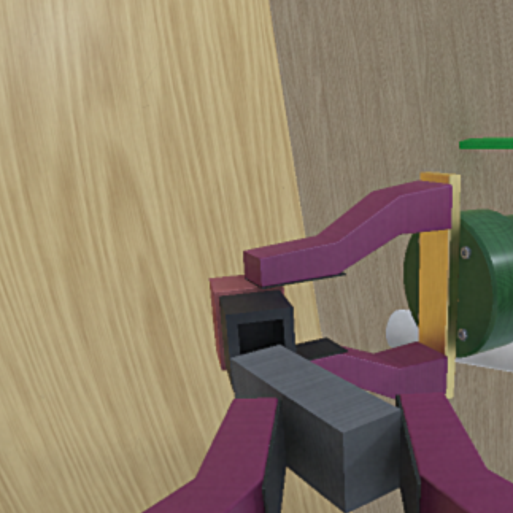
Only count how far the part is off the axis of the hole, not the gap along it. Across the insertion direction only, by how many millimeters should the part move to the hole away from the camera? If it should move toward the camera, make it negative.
+5 mm

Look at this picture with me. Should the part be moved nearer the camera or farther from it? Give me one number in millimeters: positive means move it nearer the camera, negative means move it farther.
-5 mm

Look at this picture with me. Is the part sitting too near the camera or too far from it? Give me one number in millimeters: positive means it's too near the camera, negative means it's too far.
+5 mm

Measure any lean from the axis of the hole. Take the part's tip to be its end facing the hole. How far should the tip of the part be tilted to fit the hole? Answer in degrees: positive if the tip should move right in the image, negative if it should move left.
+18°

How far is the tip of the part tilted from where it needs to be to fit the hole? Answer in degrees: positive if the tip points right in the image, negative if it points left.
-18°

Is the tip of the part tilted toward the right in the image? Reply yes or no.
no

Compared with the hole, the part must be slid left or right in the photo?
Right

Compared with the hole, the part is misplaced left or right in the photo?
Left
